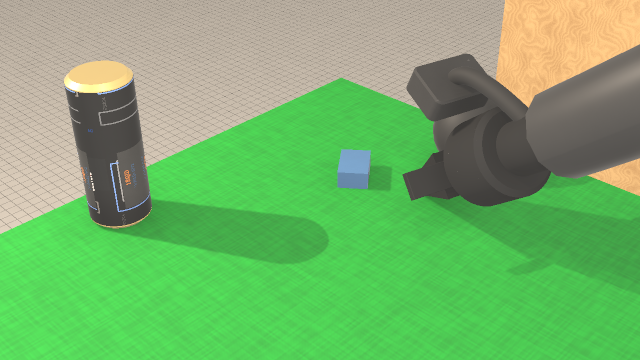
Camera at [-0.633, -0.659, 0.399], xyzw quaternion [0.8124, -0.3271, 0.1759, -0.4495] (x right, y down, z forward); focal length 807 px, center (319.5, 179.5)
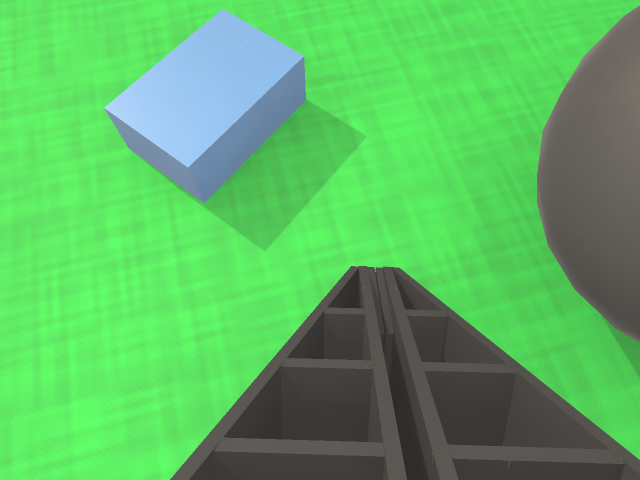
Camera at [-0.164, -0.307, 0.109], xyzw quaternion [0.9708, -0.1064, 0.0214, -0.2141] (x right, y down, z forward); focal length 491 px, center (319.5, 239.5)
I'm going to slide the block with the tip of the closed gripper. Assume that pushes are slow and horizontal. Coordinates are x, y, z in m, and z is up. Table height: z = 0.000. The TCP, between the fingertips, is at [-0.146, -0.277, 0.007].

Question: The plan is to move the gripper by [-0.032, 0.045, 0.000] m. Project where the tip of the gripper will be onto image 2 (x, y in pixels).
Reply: [199, 156]

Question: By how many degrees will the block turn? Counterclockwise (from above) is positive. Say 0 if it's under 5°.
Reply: -22
